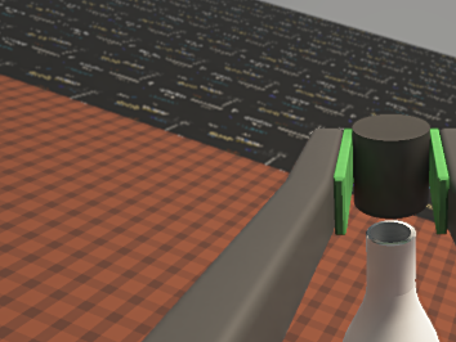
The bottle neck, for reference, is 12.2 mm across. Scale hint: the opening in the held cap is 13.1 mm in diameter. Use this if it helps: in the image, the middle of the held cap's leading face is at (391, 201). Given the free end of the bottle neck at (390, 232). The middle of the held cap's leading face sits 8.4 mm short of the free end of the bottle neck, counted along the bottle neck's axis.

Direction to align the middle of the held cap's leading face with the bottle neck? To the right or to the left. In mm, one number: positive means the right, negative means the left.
-0.1

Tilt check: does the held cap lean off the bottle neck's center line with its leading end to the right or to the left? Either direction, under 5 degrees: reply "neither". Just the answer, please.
neither
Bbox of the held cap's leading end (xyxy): [354, 185, 428, 219]
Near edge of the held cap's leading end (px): (391, 219)
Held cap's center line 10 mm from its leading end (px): (391, 163)
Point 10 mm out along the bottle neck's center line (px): (390, 195)
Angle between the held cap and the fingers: 90 degrees
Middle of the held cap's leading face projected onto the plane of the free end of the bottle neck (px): (391, 232)
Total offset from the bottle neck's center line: 0.2 mm
